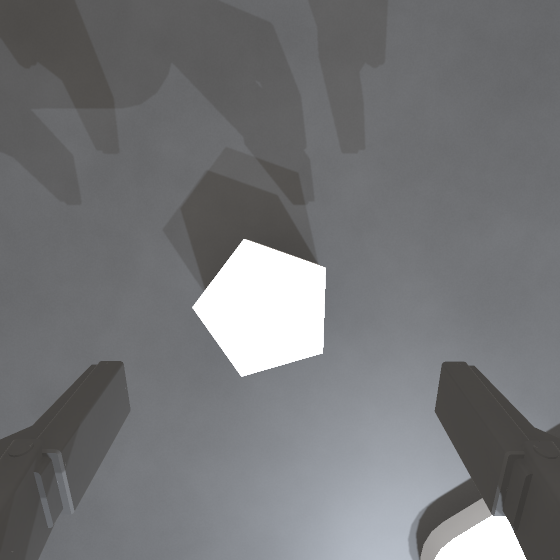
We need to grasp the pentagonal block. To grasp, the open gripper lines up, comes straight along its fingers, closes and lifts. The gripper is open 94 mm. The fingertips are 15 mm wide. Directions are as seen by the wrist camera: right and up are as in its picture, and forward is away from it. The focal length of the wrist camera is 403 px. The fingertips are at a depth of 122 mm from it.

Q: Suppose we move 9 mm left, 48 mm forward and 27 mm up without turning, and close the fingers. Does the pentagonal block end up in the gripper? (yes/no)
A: yes

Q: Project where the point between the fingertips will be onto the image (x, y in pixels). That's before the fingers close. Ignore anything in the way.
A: (259, 291)
